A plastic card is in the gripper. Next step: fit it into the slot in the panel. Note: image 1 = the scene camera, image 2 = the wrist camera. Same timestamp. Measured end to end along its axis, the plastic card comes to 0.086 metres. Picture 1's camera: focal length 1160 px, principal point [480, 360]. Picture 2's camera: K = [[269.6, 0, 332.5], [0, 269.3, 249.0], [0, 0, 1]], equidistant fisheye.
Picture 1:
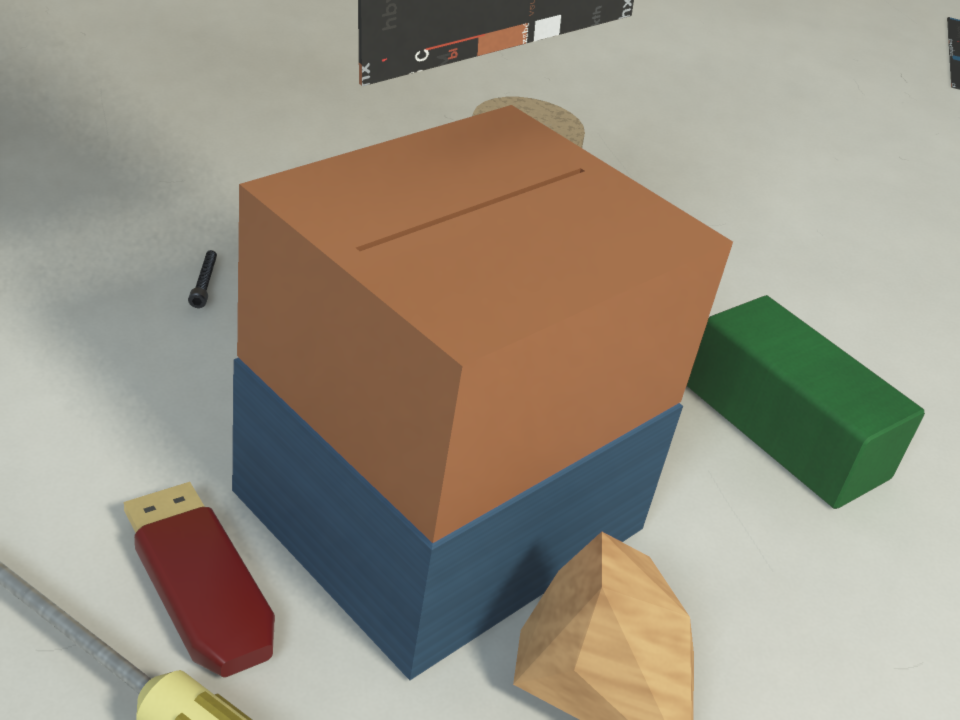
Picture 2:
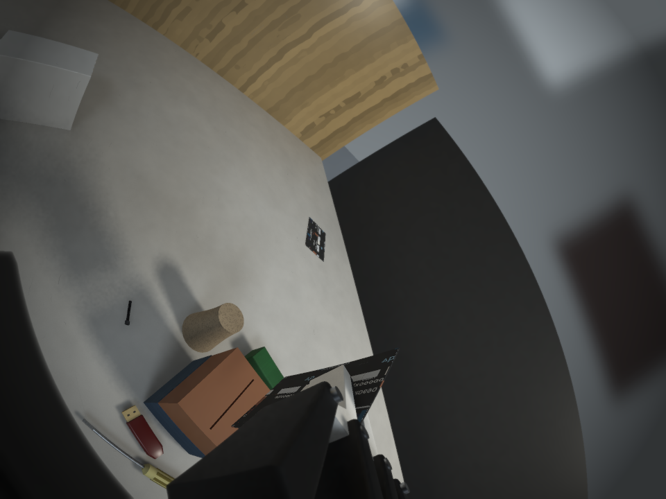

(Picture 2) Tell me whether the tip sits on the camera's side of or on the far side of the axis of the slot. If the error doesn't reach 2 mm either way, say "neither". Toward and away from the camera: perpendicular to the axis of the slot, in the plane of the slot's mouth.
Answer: neither
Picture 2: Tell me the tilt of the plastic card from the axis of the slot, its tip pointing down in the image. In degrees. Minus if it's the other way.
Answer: -1
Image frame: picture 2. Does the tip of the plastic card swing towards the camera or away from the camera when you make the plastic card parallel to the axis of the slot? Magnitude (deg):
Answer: Towards, 5°
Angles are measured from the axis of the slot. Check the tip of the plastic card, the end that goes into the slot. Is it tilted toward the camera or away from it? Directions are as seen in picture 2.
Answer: Away from it
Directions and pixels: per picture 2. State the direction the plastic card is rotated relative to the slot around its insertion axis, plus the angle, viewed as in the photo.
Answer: clockwise, 7°
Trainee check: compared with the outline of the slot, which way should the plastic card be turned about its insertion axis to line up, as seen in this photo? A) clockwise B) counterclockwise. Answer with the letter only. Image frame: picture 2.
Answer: B
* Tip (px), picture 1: [504, 48]
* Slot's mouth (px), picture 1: [479, 206]
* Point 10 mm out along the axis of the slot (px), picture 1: [487, 156]
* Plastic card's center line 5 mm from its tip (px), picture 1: [506, 19]
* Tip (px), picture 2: [260, 400]
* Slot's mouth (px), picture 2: [233, 402]
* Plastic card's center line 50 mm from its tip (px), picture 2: [319, 394]
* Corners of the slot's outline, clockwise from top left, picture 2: [252, 379], [253, 380], [211, 428], [210, 427]
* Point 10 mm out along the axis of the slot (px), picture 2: [241, 402]
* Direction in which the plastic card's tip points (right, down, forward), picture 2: [-0.75, 0.44, 0.49]
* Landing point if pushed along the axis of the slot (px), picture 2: [233, 402]
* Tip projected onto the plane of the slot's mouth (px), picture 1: [478, 206]
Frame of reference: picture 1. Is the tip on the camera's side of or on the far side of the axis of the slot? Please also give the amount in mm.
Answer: 0.0 mm
